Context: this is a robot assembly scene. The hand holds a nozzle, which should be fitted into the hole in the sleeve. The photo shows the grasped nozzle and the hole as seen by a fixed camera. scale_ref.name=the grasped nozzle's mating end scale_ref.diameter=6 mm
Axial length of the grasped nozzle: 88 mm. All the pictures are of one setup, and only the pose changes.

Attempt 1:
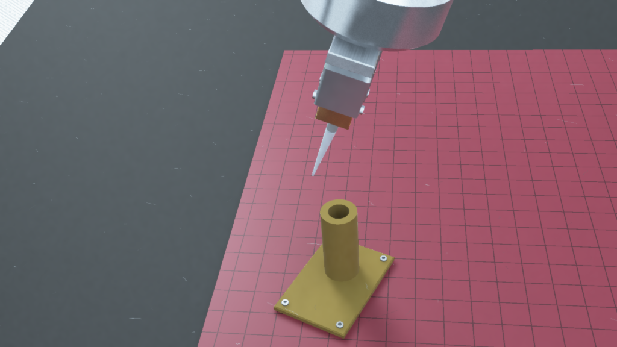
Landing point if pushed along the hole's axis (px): [315, 209]

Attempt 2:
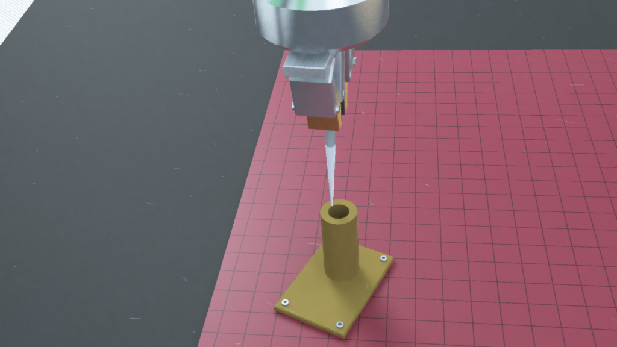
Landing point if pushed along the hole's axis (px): [332, 205]

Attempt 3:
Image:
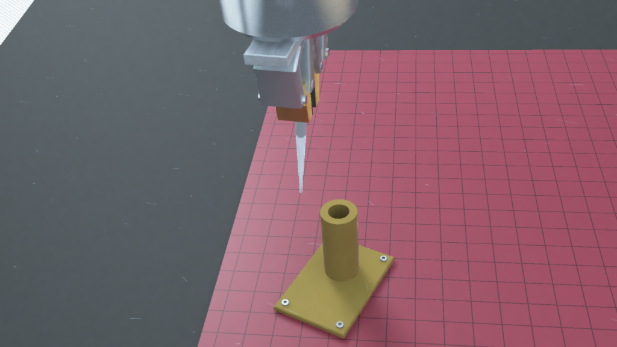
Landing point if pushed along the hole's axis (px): [302, 206]

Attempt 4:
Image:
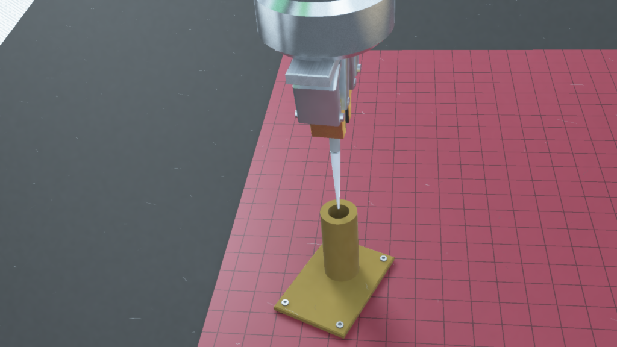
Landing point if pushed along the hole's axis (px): [338, 211]

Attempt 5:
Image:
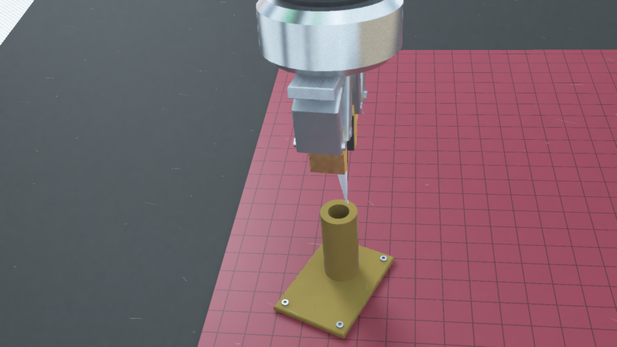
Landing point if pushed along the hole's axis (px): [347, 209]

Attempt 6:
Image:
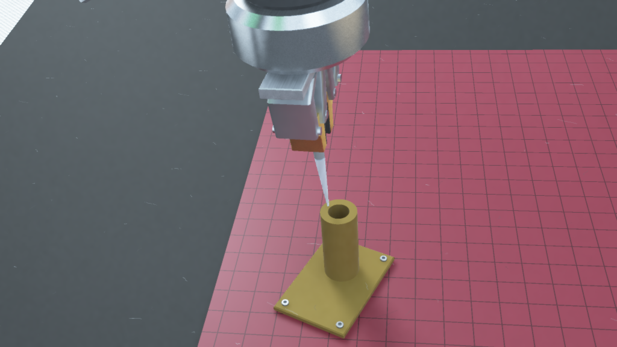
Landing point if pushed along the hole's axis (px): [328, 205]

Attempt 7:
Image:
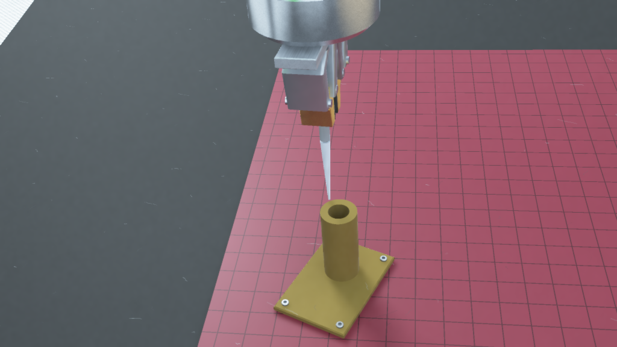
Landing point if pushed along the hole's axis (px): [329, 199]

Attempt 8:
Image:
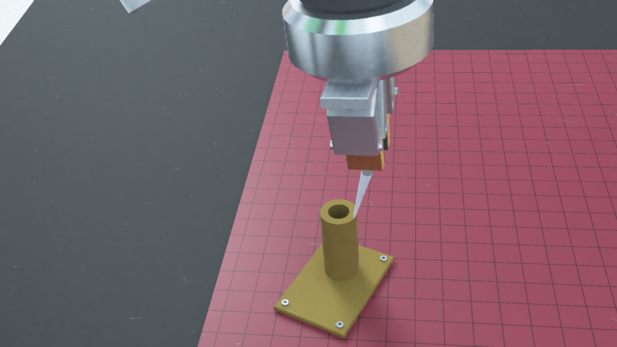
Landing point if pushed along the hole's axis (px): [354, 224]
